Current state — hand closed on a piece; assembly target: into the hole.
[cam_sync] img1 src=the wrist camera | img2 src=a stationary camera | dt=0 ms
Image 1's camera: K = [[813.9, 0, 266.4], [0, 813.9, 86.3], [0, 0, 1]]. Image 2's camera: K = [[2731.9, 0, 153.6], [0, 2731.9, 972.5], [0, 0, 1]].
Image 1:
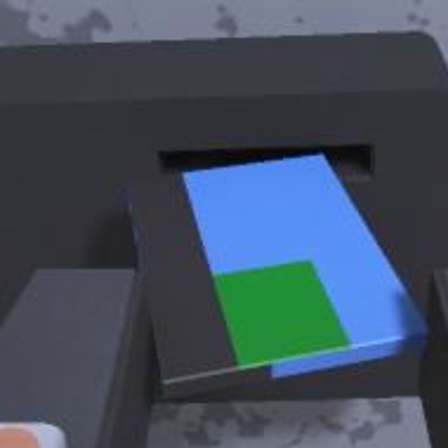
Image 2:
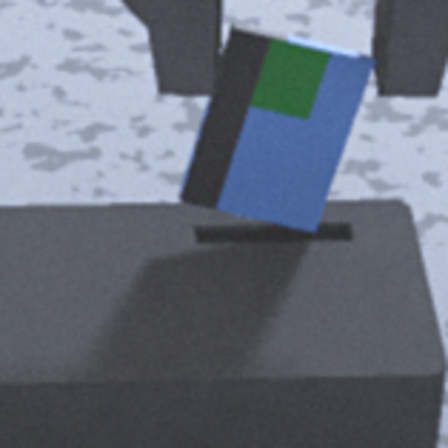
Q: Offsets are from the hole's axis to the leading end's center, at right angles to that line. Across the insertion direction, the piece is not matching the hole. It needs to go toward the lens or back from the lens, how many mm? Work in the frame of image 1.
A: Back from the lens, 0.7 mm.
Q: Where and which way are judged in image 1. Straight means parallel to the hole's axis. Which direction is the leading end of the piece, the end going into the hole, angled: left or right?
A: left
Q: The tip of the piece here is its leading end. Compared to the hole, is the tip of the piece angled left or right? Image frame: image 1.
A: Left.
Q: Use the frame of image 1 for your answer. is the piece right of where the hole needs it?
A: no
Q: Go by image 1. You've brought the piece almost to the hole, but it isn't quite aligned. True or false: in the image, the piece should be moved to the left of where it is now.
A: False
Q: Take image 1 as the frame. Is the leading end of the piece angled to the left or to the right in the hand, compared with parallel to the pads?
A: Left
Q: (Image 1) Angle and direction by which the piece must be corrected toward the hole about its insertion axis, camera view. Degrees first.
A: 2.3° counterclockwise
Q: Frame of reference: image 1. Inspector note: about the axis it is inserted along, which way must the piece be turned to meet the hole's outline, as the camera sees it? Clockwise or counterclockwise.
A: counterclockwise
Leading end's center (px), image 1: (226, 173)
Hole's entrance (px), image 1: (264, 166)
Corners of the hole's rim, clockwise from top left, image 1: (157, 154), (370, 147), (370, 177), (160, 184)
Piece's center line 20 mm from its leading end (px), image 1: (267, 278)
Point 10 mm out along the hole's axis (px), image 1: (264, 214)
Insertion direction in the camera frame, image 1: [0.00, -0.46, 0.89]
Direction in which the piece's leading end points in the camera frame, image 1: [-0.24, -0.42, 0.87]
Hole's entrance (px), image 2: (272, 233)
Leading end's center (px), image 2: (246, 214)
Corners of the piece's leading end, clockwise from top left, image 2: (177, 195), (313, 226), (314, 233), (178, 201)
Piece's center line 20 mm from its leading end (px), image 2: (281, 108)
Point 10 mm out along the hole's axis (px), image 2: (276, 180)
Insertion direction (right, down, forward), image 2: [-0.02, 0.67, 0.74]
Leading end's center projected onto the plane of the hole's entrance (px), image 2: (245, 230)
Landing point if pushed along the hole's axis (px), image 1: (227, 160)
